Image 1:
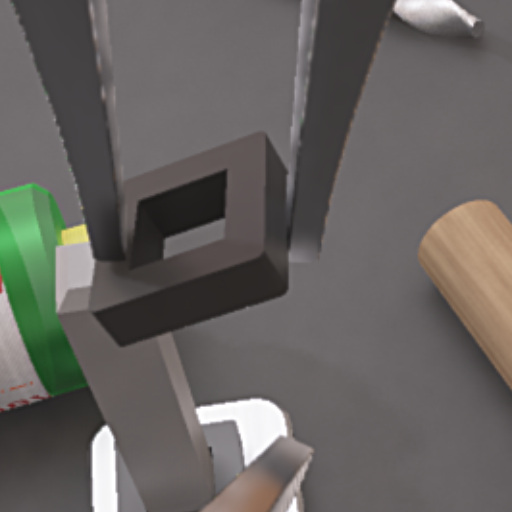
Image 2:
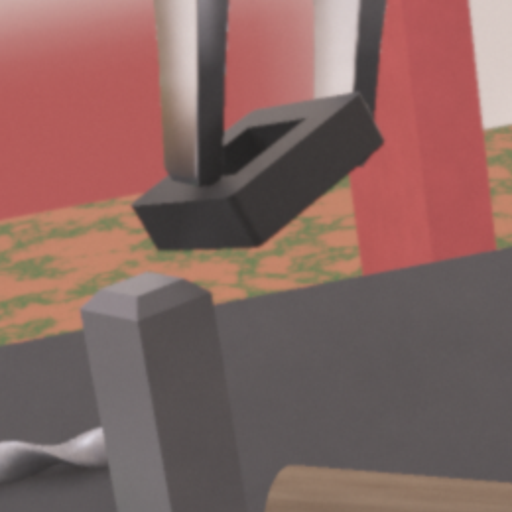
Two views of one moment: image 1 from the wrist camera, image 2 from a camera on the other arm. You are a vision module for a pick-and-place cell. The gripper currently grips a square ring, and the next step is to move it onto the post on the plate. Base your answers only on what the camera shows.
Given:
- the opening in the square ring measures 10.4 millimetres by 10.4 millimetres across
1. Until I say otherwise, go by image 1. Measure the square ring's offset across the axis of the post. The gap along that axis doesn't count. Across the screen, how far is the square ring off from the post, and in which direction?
11.3 mm to the right
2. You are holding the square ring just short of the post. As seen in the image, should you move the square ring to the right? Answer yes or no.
No
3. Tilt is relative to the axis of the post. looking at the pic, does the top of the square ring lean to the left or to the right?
left
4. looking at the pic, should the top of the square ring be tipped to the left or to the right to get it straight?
right
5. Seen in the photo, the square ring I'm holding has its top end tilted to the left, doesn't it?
Yes
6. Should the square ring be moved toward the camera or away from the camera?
away from the camera
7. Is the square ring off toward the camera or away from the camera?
toward the camera
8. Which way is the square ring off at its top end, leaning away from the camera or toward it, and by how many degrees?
Away from the camera, 13.2°
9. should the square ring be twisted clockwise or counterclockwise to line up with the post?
counterclockwise
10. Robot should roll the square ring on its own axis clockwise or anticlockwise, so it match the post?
anticlockwise
